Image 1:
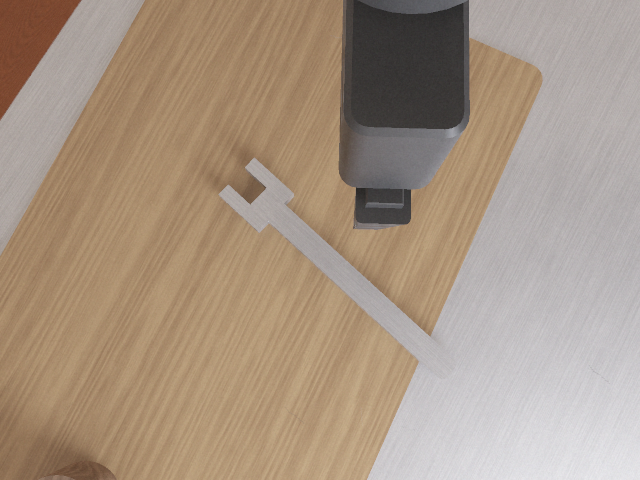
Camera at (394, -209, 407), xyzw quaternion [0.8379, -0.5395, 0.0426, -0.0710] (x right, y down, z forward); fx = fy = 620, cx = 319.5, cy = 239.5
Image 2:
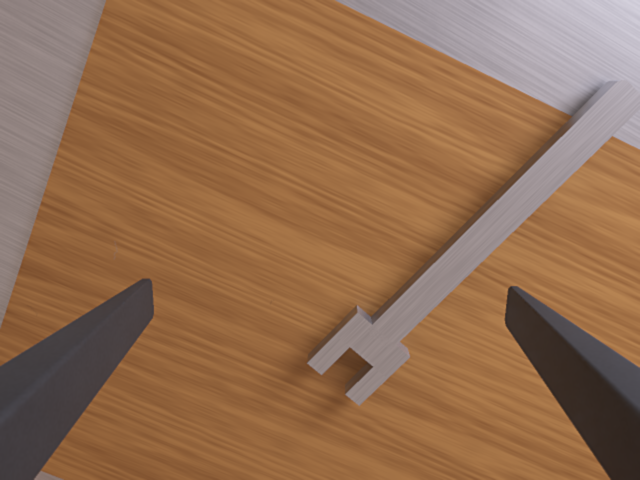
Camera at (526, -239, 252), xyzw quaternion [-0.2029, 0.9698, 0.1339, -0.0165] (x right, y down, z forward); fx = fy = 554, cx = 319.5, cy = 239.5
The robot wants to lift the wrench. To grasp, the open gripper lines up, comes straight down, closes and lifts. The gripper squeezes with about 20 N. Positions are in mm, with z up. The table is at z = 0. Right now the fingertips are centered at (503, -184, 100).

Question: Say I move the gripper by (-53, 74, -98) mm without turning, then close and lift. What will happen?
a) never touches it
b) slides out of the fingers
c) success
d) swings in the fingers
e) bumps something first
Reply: d
